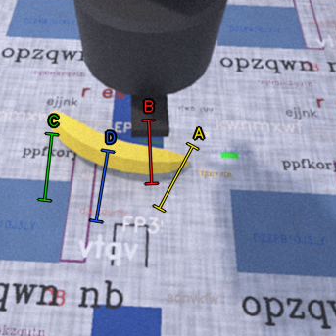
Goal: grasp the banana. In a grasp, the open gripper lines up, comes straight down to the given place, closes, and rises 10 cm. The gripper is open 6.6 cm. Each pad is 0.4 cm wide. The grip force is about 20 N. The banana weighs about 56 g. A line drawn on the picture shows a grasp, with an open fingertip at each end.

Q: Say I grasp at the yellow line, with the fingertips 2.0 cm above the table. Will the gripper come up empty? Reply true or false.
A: true
